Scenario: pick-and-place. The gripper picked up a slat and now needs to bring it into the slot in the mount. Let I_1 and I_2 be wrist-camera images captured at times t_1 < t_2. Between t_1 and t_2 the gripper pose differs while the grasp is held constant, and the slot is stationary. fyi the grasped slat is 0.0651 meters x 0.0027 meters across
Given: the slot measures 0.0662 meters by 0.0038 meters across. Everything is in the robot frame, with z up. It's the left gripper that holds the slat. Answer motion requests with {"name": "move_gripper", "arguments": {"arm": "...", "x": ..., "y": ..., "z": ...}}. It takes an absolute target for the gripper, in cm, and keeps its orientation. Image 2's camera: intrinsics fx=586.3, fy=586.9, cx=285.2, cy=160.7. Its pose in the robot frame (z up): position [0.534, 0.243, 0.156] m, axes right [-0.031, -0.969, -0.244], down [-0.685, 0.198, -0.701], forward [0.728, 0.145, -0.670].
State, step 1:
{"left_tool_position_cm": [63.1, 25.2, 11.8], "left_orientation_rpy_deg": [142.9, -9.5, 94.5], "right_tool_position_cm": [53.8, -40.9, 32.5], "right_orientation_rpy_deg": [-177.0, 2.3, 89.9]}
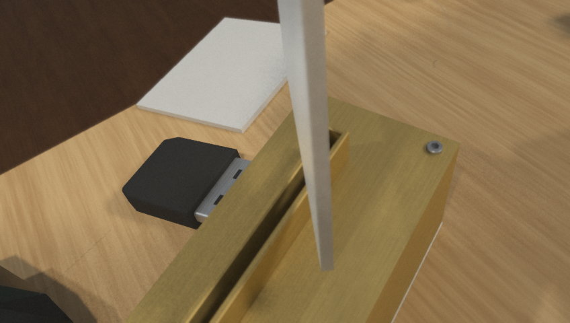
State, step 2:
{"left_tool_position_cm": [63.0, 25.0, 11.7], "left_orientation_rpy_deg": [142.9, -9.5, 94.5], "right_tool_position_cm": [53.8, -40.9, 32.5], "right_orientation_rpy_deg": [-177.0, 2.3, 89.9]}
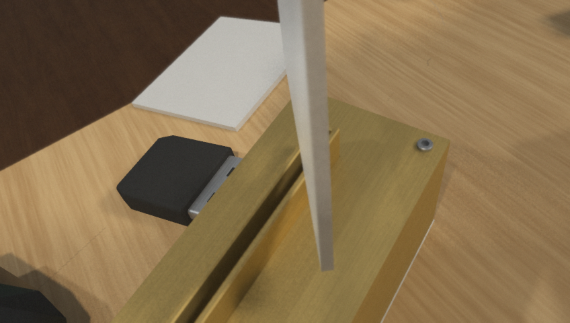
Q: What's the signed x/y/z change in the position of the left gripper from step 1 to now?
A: [-0.1, -0.2, -0.1]
